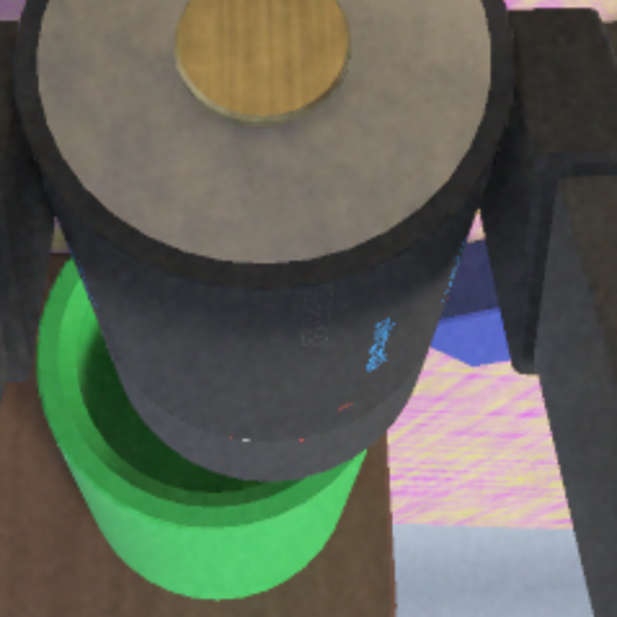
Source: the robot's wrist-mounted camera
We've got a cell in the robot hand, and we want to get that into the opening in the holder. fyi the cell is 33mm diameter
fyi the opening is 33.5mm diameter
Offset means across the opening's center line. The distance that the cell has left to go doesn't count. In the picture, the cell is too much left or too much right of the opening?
Too much right
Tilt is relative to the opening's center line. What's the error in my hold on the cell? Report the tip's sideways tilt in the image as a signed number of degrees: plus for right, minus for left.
2°
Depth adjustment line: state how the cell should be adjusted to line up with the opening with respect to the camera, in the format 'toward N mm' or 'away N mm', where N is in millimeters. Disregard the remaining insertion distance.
away 3.6 mm
